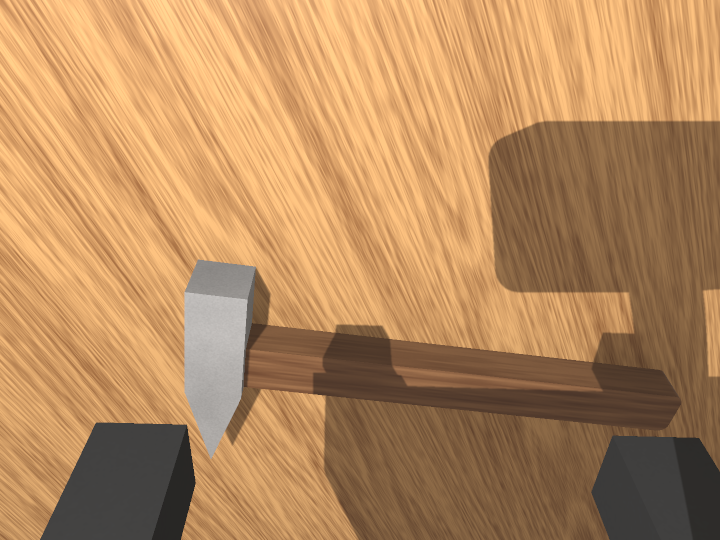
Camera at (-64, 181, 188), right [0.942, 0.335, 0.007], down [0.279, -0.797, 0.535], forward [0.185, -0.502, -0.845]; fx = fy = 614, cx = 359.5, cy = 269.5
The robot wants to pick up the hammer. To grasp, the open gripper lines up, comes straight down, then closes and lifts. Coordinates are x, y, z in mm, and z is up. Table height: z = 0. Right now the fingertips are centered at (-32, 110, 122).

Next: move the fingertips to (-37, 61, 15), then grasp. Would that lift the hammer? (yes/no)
no
